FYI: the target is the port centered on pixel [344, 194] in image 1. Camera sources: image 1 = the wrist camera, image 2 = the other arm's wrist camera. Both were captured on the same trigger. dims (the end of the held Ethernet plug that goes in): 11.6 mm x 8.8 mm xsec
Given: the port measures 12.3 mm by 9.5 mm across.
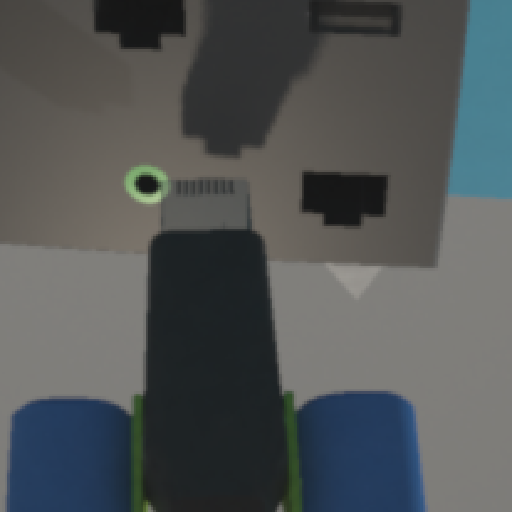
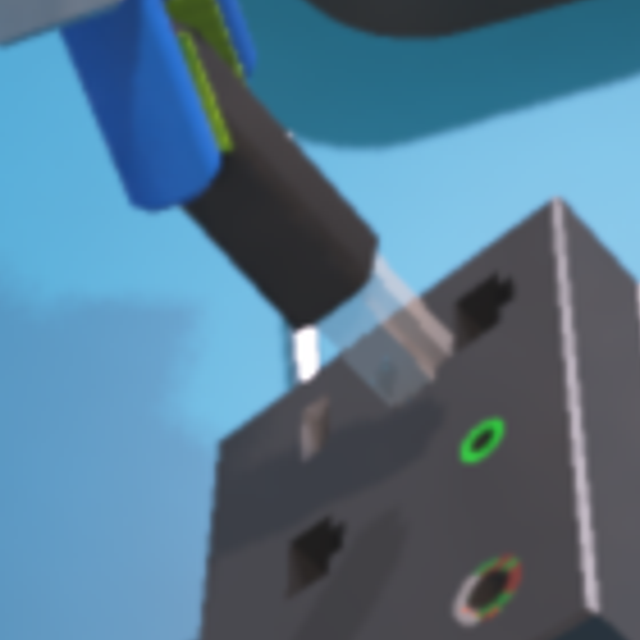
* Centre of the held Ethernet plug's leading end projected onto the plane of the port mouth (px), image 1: (210, 166)
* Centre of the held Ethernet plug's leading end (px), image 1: (204, 197)
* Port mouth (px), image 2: (477, 311)
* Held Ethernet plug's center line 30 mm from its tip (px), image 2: (259, 197)
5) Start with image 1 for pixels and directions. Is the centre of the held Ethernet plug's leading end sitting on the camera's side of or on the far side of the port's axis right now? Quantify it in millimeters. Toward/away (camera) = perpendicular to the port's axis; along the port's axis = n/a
Camera's side, 2.6 mm
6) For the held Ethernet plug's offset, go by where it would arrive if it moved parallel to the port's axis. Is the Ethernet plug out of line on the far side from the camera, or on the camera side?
On the camera side, 2.6 mm.
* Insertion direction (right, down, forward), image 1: [0.10, -0.50, 0.86]
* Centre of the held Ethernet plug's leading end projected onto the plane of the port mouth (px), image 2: (457, 412)
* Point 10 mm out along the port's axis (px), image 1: (344, 235)
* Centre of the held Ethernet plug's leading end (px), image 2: (417, 373)
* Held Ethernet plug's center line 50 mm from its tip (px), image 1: (215, 481)
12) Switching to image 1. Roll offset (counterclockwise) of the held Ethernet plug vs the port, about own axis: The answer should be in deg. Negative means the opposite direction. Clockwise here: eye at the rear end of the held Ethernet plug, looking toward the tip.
0
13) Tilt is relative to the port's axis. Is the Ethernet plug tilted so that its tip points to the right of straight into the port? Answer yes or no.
no
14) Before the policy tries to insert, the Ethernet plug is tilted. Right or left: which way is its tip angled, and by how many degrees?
Left, 8 degrees
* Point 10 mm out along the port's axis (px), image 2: (428, 261)
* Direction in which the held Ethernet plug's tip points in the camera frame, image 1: [-0.03, -0.50, 0.87]
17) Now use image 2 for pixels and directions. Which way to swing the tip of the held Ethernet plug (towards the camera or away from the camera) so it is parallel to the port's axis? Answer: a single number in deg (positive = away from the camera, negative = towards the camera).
+7
